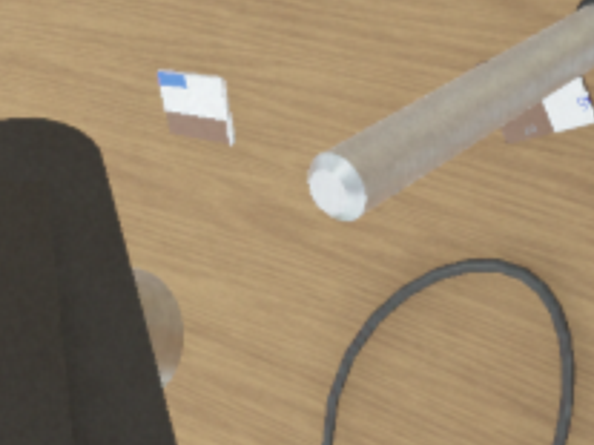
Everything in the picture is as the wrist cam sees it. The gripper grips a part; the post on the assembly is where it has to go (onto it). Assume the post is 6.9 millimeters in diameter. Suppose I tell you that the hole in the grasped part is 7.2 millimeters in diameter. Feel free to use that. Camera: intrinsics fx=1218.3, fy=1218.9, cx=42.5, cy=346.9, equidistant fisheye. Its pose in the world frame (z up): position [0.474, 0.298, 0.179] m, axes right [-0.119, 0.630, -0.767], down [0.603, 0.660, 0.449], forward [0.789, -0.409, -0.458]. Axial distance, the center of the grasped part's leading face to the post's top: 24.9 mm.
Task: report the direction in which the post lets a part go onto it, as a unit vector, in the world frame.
[0.00, 0.00, -1.00]
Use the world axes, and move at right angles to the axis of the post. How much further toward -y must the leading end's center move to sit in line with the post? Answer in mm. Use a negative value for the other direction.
0.6
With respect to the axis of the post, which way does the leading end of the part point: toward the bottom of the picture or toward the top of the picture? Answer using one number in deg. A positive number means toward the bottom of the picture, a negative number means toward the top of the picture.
18.4
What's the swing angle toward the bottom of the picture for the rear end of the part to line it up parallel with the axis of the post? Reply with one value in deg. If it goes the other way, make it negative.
18.4
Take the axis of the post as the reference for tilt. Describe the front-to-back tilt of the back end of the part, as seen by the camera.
Leaning toward the camera
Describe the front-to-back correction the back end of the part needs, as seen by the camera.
Leaning away from the camera
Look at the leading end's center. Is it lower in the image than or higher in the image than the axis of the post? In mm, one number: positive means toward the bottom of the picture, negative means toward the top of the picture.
1.8
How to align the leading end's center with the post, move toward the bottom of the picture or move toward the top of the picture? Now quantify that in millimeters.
1.8 mm up
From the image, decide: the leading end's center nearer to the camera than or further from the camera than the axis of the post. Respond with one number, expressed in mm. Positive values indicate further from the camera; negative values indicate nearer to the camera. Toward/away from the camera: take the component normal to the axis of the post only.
2.2
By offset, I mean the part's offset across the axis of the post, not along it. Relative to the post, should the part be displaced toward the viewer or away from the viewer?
Toward the viewer
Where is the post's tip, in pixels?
(328, 192)
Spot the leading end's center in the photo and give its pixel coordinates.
(131, 334)
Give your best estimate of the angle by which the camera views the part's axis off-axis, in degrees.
37.9
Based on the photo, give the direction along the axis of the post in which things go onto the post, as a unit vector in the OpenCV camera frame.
[0.77, -0.45, 0.46]
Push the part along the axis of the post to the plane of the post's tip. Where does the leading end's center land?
(324, 217)
